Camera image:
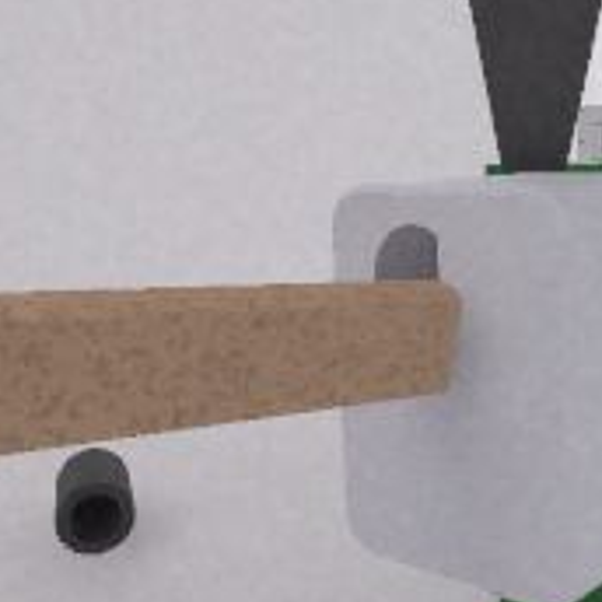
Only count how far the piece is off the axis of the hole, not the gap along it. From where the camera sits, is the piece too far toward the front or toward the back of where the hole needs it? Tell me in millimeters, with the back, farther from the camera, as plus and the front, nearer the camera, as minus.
-3.0 mm
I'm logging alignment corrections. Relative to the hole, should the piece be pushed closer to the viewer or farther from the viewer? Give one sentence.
It should be pushed farther from the viewer.
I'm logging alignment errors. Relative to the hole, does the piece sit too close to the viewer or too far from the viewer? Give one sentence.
It sits too close to the viewer.
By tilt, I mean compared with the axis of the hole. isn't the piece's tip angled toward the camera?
yes
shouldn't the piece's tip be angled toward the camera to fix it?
no
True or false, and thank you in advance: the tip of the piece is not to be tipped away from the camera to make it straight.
False
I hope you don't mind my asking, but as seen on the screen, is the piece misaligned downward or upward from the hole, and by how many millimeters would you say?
Downward, 8.3 mm
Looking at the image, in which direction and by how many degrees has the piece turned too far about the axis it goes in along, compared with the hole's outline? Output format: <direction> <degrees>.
clockwise 10
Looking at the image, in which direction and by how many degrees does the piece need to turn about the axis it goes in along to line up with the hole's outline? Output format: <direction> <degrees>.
counterclockwise 10
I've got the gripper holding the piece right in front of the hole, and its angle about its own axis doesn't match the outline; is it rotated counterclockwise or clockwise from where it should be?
It's rotated 10° clockwise from where it should be.
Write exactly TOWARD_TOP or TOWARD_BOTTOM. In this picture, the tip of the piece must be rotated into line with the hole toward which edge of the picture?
TOWARD_TOP
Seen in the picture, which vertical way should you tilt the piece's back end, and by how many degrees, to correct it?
Down, 7°
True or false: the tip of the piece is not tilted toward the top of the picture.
True
